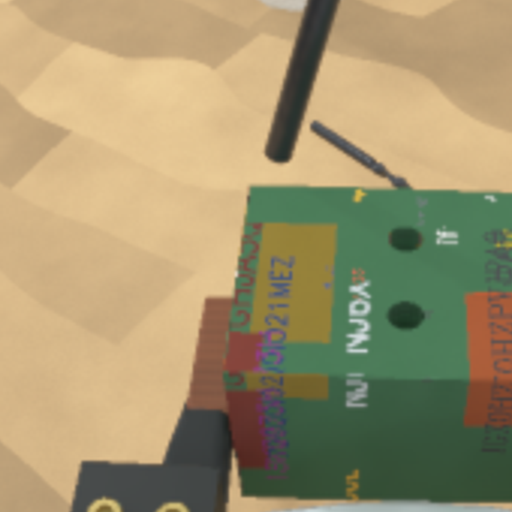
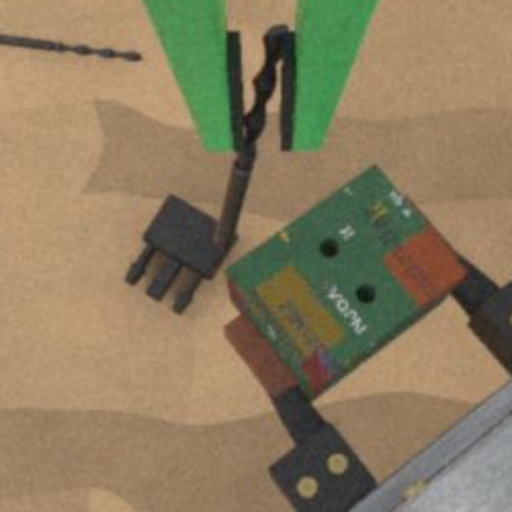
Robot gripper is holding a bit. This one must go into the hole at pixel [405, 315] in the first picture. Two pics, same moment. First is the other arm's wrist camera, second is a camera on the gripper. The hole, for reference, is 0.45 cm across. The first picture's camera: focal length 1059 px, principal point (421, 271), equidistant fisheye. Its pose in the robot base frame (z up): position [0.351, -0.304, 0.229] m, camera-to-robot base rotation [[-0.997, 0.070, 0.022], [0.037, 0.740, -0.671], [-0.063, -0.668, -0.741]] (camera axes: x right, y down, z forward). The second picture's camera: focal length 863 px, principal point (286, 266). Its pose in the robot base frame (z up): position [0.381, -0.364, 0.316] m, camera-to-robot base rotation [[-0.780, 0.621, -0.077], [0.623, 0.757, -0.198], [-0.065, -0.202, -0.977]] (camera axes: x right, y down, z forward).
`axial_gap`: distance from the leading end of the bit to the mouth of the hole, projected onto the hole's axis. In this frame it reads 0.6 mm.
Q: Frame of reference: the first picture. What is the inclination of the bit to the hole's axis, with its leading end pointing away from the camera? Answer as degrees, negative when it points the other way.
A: -3

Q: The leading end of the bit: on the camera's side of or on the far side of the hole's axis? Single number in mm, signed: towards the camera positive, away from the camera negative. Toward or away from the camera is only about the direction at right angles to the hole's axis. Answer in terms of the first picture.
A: -29

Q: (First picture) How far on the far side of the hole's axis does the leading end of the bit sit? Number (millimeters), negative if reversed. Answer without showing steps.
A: 29

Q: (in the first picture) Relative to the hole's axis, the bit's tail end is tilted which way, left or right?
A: Right

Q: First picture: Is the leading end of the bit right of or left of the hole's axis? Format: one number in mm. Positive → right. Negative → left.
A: -16

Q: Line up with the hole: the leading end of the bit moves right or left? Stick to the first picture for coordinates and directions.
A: Right
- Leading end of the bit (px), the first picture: (277, 156)
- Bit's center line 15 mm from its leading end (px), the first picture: (302, 69)
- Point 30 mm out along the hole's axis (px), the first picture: (419, 121)
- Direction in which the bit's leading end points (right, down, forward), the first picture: [-0.30, 0.69, 0.66]
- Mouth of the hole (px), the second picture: (366, 293)
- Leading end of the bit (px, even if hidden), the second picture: (223, 241)
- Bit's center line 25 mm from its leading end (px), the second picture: (239, 178)
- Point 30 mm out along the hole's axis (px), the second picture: (384, 252)
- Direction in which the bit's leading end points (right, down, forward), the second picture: [-0.19, 0.46, 0.87]
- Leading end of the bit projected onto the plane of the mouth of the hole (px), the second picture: (223, 242)
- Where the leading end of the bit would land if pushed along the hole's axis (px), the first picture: (277, 159)
